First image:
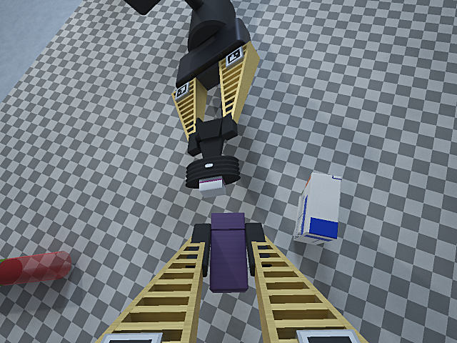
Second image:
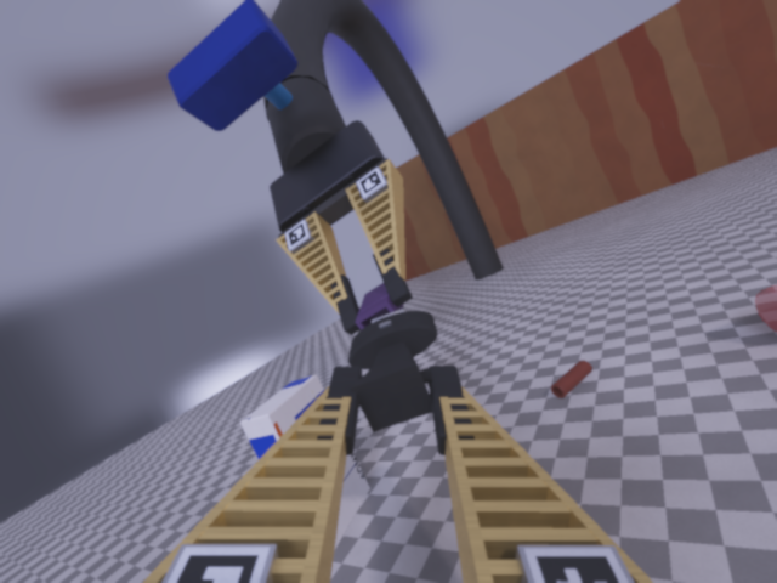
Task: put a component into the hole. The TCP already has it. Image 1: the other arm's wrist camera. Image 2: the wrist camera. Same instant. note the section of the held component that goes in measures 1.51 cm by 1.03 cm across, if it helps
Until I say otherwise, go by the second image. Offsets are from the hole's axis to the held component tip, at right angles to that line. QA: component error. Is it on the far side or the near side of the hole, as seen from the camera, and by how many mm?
Near side, 7.8 mm

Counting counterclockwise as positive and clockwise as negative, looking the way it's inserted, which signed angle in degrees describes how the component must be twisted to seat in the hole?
12°

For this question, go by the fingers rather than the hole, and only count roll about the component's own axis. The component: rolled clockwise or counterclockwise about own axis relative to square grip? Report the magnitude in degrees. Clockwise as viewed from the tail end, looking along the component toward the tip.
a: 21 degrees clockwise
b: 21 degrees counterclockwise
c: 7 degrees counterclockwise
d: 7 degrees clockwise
b

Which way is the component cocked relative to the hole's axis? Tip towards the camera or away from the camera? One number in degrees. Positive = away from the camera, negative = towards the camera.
-1

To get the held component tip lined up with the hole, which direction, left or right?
left

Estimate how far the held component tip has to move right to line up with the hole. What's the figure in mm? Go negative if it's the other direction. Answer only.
-5.9

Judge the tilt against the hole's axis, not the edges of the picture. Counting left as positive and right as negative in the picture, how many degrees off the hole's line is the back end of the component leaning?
-4°
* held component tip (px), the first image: (212, 193)
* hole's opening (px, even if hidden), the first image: (227, 217)
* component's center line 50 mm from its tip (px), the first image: (211, 135)
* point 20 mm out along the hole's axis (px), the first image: (227, 188)
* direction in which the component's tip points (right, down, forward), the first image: [0.06, 0.83, -0.56]
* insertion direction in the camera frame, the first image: [0.01, 0.86, -0.52]
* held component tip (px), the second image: (391, 323)
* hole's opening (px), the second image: (379, 323)
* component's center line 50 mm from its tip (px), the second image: (393, 387)
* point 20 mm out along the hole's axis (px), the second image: (375, 341)
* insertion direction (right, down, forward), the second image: [0.06, -0.32, 0.94]
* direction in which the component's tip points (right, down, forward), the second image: [-0.01, -0.34, 0.94]
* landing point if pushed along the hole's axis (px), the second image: (393, 310)
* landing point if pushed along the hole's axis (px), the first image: (212, 216)
